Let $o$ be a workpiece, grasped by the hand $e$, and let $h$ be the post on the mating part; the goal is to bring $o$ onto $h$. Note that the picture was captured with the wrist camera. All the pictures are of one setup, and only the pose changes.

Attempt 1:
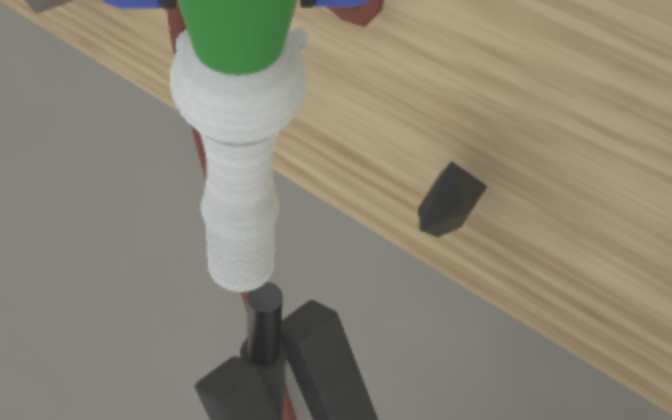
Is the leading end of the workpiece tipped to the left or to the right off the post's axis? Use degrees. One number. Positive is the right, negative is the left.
0

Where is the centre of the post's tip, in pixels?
(265, 296)

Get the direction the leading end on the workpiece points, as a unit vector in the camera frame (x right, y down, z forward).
[-0.01, 0.59, 0.81]

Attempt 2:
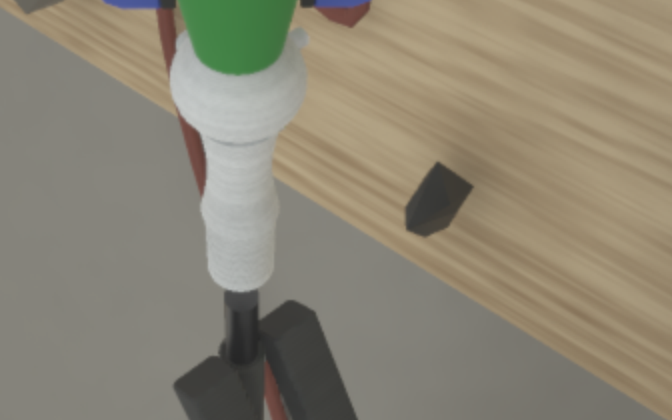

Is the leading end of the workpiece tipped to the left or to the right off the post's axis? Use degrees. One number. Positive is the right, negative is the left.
0

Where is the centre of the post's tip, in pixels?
(241, 296)

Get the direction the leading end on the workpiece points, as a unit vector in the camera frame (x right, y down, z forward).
[-0.01, 0.59, 0.81]
